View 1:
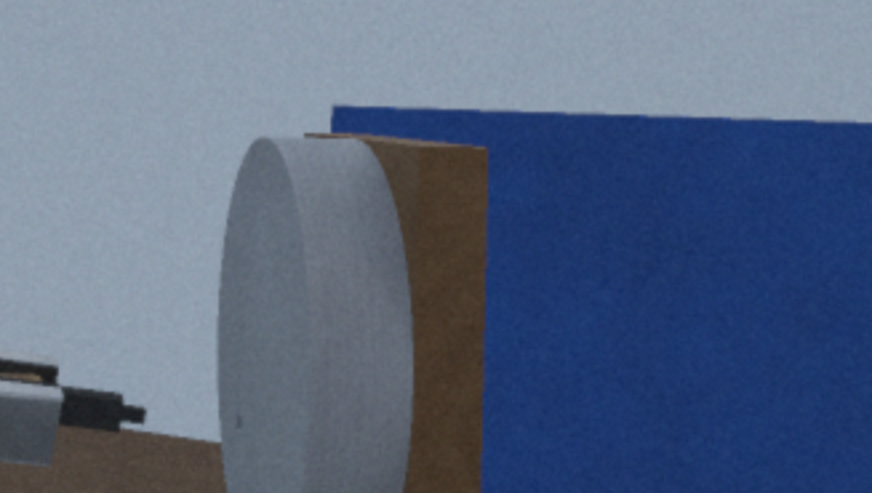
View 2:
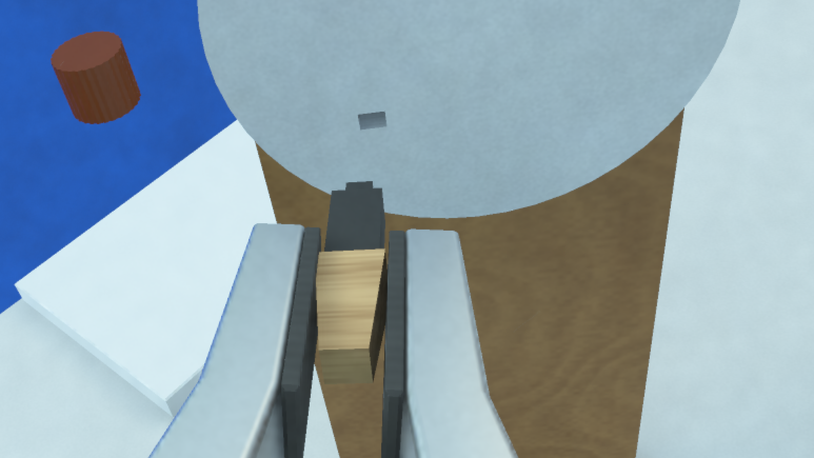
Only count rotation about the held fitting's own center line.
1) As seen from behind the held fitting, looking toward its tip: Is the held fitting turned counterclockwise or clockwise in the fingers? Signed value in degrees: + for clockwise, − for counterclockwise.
-6.4
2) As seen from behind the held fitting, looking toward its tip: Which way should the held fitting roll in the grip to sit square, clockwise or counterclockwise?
clockwise
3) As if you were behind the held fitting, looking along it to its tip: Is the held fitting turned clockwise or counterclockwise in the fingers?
counterclockwise
